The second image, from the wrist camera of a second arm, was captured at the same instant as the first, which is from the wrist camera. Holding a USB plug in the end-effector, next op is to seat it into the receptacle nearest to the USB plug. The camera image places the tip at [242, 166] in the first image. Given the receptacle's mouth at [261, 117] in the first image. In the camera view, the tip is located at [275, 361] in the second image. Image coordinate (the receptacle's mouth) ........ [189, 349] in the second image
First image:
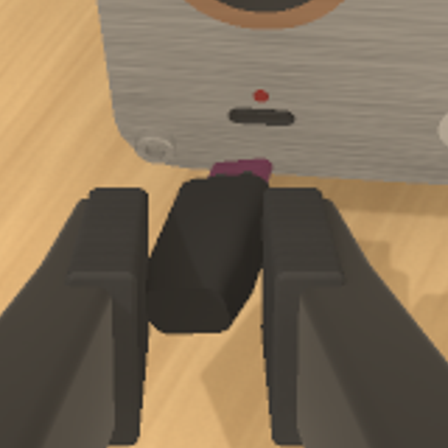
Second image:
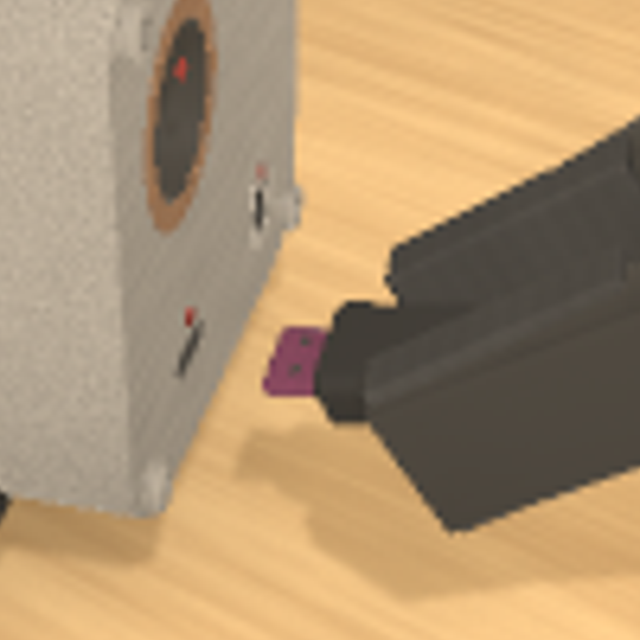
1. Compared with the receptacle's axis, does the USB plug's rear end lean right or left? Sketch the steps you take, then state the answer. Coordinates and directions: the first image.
Tip at [242, 166]
20 mm back along its center line: [203, 269]
If it were straight, that would be at [226, 299]
The difference has a component of 26.3 px left
At about 8.56 px/mm, that's 26.3 / 8.56 = 3.1 mm
Its rear end leans asin(3.1 / 20) = 9° that way, so its tip points right
Answer: left

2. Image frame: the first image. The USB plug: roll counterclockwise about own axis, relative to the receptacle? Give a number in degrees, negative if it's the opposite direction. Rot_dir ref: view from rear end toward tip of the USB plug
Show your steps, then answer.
Across its tip, its midline runs from [213, 169] to [272, 164]
Matched to the receptacle, that would run from [211, 161] to [274, 171]
So it's rolled about 18° counterclockwise
Answer: 18

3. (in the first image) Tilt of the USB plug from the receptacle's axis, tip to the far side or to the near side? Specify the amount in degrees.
far side, 14°

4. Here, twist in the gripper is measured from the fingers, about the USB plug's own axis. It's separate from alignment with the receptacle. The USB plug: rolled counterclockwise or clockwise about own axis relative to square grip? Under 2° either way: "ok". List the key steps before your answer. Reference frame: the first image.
Across its tip, its midline runs from [213, 169] to [272, 164]
Square in the fingers, that would run from [211, 162] to [274, 171]
So it's rolled about 17° counterclockwise
Answer: counterclockwise
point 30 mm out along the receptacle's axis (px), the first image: [239, 308]
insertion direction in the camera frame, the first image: [0.11, -0.77, 0.63]
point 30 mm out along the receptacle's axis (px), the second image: [469, 394]
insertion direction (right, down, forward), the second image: [-0.96, -0.18, 0.21]
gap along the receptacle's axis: 9.8 mm
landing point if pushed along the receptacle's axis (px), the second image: [185, 346]
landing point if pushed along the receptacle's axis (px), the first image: [249, 109]
